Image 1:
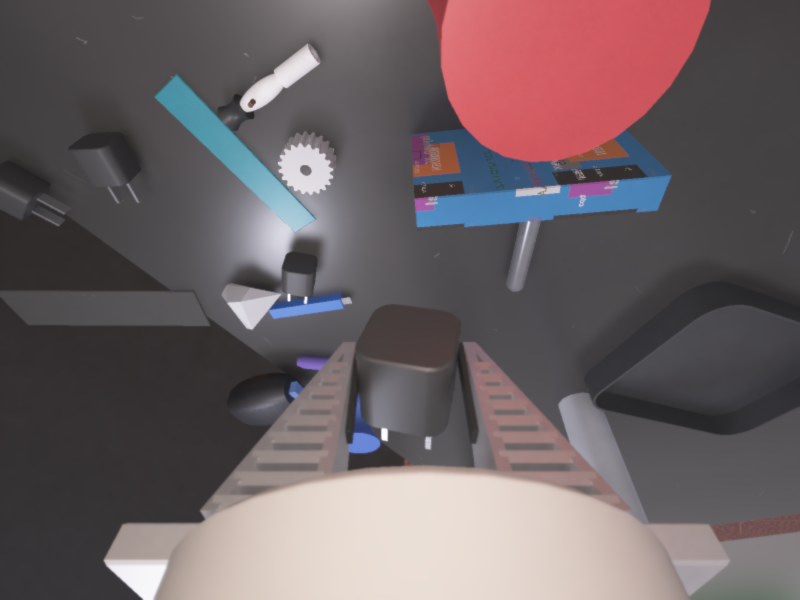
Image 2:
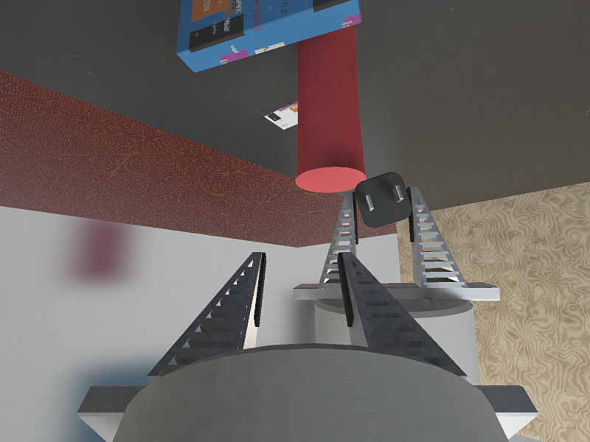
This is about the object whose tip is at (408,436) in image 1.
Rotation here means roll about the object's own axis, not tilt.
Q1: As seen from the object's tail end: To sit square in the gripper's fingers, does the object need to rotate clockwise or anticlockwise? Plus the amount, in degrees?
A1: anticlockwise, 13.8°

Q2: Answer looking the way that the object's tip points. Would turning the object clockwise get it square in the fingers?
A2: no

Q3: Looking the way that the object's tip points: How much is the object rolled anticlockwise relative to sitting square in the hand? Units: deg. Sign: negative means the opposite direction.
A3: -13.8

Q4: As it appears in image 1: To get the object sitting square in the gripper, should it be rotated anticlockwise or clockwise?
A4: anticlockwise
